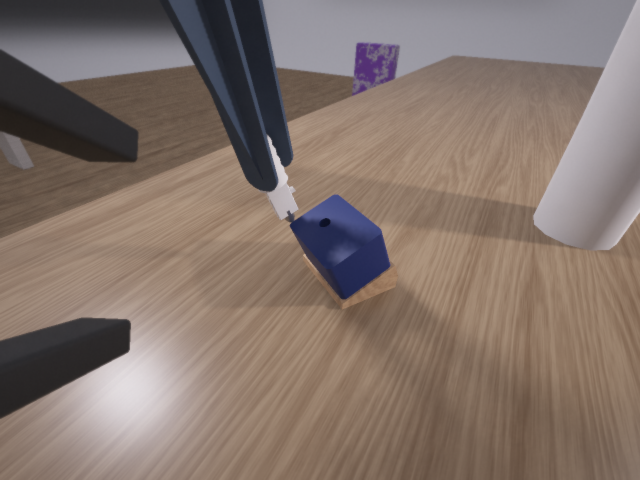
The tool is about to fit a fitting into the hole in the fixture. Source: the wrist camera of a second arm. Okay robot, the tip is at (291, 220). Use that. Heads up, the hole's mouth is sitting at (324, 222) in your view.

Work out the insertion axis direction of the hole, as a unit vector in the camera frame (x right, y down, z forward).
[0.31, 0.64, 0.70]

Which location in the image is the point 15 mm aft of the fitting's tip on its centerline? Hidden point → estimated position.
(281, 201)

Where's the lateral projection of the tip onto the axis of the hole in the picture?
(324, 222)

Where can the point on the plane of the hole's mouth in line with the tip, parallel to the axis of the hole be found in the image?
(291, 220)

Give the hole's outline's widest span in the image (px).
12

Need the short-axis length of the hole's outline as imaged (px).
8

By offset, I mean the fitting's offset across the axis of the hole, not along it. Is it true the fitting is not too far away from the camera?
No

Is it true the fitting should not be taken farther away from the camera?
Yes

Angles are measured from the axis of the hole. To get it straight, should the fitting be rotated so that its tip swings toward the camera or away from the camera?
Away from the camera

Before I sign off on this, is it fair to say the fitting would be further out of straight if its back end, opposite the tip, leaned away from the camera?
Yes

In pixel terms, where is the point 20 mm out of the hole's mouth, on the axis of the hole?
(313, 196)

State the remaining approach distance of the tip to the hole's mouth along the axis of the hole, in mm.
0.3 mm

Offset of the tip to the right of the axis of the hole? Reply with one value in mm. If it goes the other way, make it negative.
-16.8
